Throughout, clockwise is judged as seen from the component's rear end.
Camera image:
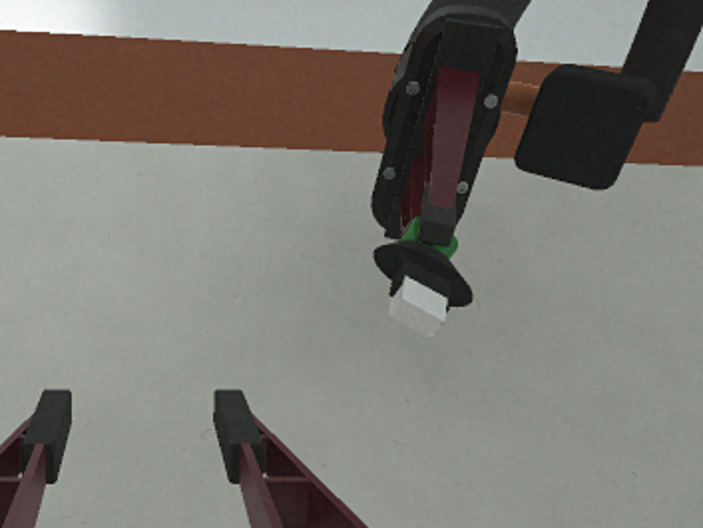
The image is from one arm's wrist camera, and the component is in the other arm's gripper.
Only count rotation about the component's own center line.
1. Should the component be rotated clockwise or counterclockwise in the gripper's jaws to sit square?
clockwise
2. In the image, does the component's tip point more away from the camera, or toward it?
toward
